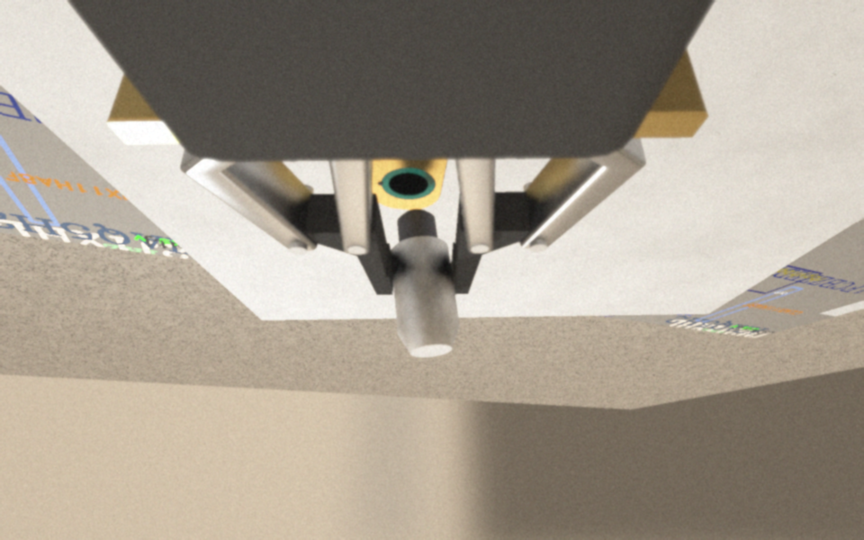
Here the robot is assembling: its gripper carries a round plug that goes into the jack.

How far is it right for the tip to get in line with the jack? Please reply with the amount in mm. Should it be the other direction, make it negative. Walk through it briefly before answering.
Tip at (415, 216), jack at (408, 184)
Gap along the axis ≈ 10.4 mm
Pushed straight in, it lands at (415, 191)
Its miss has a component of 7.3 px right
Scale that way ≈ 2.8 px/mm
Offset = 7.3 / 2.8 = 2.6 mm
Final answer: -2.6

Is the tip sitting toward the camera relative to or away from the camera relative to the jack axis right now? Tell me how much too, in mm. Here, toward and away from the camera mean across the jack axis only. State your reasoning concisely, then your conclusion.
Tip at (415, 216), jack at (408, 184)
Gap along the axis ≈ 10.4 mm
Pushed straight in, it lands at (415, 191)
Its miss has a component of 6.5 px away from the camera
Scale that way ≈ 1.62 px/mm
Offset = 6.5 / 1.62 = 4.0 mm
Final answer: Away, 4.0 mm

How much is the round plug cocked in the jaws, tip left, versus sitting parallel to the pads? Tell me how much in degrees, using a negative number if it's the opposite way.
6

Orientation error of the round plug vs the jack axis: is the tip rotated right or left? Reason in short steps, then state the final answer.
Tip at (415, 216)
30 mm back along its center line: (424, 294)
If it were straight, that would be at (415, 295)
The difference has a component of 9.6 px right
At about 3.08 px/mm, that's 9.6 / 3.08 = 3.1 mm
Its rear end leans asin(3.1 / 30) = 6° that way, so its tip points left
Final answer: Left

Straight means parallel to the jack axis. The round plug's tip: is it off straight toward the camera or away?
Away, by 2°.

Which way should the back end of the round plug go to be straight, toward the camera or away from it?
Away from the camera, by 2°.

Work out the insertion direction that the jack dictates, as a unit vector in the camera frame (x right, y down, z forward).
[-0.01, -0.91, 0.41]

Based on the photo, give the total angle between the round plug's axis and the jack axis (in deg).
6°
